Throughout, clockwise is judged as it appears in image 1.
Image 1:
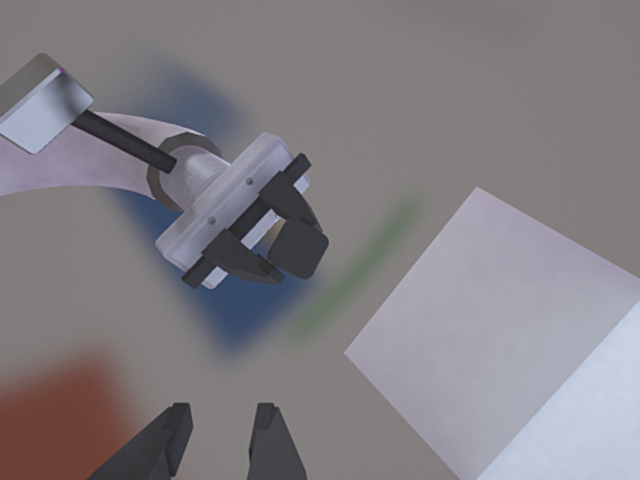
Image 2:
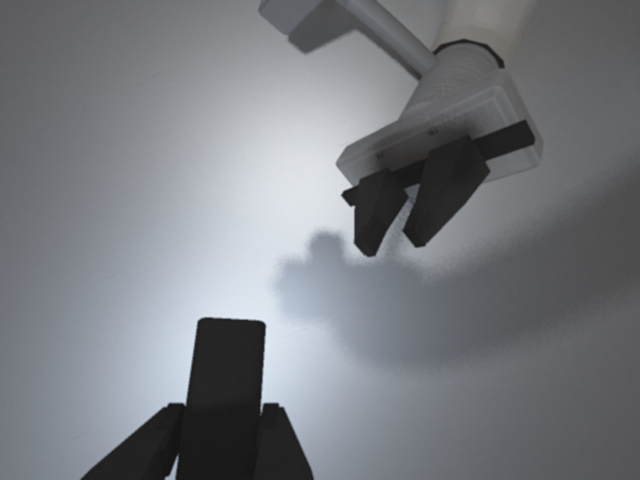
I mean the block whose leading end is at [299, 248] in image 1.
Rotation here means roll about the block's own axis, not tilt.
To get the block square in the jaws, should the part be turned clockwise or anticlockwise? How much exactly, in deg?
clockwise, 13°
